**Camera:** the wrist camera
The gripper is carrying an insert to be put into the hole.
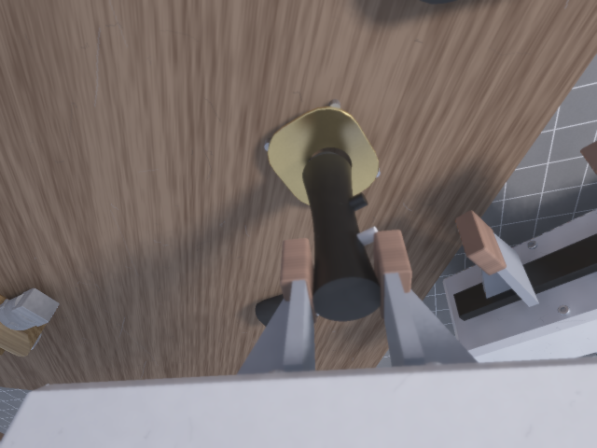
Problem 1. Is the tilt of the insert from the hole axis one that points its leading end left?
yes
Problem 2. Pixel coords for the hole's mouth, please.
[329, 166]
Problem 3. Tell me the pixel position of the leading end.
[325, 167]
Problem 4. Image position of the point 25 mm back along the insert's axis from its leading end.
[330, 198]
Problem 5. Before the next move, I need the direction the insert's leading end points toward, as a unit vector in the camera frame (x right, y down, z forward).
[-0.04, -0.66, 0.75]
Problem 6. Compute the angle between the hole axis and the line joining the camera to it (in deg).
33
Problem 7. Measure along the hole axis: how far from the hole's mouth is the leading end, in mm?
1 mm
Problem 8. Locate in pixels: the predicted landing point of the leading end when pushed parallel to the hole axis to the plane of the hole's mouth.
[325, 167]
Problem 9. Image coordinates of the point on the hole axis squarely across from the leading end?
[329, 167]
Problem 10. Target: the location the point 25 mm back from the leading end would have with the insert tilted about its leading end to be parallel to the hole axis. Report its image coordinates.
[327, 199]
